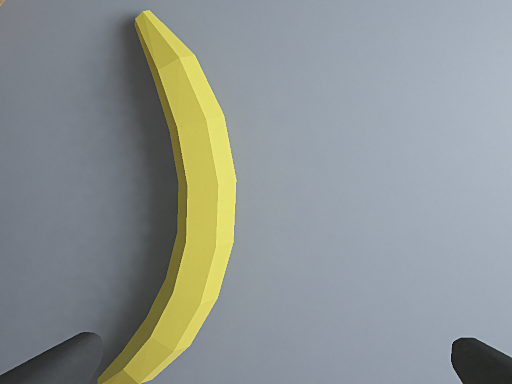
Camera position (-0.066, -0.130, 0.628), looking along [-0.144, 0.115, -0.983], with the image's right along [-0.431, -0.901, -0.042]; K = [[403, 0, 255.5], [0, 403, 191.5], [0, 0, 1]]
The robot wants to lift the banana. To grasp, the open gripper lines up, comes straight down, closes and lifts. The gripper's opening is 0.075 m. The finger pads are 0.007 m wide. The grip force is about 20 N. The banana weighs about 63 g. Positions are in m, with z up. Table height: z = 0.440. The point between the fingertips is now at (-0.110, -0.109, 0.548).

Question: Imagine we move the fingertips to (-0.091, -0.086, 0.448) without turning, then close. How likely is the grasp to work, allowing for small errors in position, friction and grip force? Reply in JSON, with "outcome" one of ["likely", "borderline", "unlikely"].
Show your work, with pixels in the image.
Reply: Open fingertips: (129, 211) and (292, 211)
Their height above the table: 0.008 m
Way in: clear.
The fingers overlap it by 0.014 m from their tips.
Width at the pads: 0.025 m
Once gripped, the pads press on it head-on.
Weight: about 63 g
Center of mass: (183, 232), 0.015 m horizontally from the middle of where it's gripped
The pads can hold that.
Answer: {"outcome": "likely"}
